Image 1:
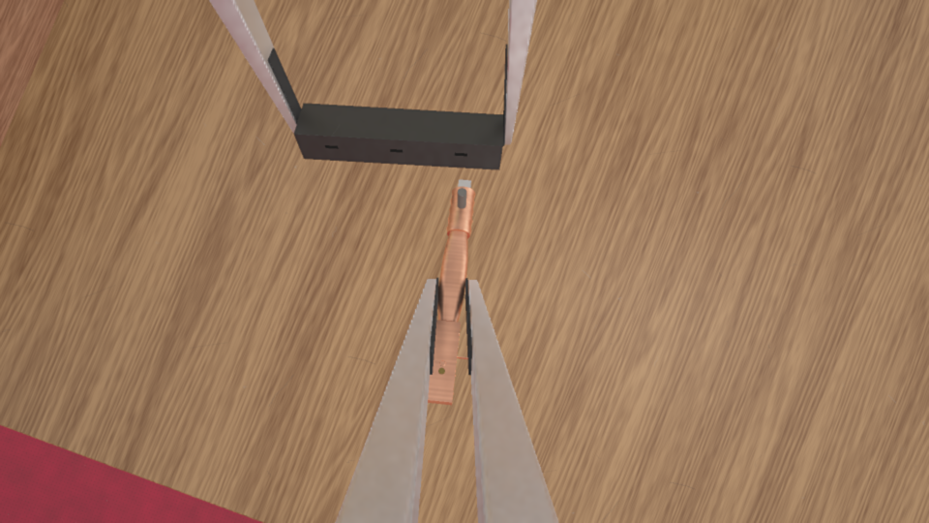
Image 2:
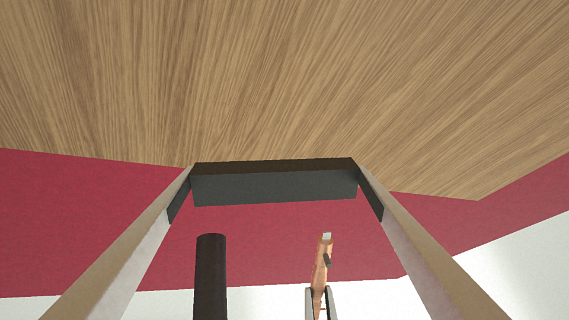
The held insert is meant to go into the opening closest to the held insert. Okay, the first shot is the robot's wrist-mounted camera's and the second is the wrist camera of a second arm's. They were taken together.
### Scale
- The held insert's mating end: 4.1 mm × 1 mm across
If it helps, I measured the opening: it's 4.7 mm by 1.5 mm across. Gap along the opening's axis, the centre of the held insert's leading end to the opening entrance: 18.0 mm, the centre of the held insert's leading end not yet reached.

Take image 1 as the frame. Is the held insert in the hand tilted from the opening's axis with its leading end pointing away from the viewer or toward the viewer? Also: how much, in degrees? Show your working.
Leading end at (465, 180)
50 mm back along its center line: (448, 320)
If it were straight, that would be at (457, 319)
The difference has a component of 2.4 px away from the viewer
At about 1.36 px/mm, that's 2.4 / 1.36 = 1.8 mm
Its tail end leans asin(1.8 / 50) = 2° that way, so its leading end points toward the viewer
So: Toward, 2°

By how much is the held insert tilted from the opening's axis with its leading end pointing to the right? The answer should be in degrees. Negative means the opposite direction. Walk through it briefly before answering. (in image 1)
Leading end at (465, 180)
50 mm back along its center line: (448, 320)
If it were straight, that would be at (457, 319)
The difference has a component of 8.8 px to the left
At about 3.53 px/mm, that's 8.8 / 3.53 = 2.5 mm
Its tail end leans asin(2.5 / 50) = 3° that way, so its leading end points to the right
So: 3

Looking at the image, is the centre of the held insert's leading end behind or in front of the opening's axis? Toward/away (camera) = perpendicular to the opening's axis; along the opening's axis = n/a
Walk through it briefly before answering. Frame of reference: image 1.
Image 1: leading end at (465, 180), opening at (460, 154)
Image 2: leading end at (327, 232), opening at (322, 194)
Let g be the gap along the axis, d the offset away from image 1's camera, and s the offset to the right in image 1
s ≈ 2.0 mm
In image 1 it looks 8.5 mm out along the axis: 0.73 g + 0.68 d - 0.01 s = 8.5
In image 2 it looks 18.4 mm out along the axis: 0.85 g - 0.5 d - 0.15 s = 18.4
Solving: g = 18.0 mm, d = -6.8 mm
So: In front
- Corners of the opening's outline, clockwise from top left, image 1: (454, 152), (467, 153), (467, 156), (454, 155)
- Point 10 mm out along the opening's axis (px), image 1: (459, 175)
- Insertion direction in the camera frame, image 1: [0.04, -0.87, 0.49]
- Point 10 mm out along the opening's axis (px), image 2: (321, 210)
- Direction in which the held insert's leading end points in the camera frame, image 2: [0.07, -0.88, -0.46]
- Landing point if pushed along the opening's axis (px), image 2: (330, 201)
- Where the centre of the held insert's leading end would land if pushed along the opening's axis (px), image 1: (467, 141)

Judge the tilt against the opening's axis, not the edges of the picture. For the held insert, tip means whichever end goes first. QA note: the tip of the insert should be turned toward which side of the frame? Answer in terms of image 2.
Left
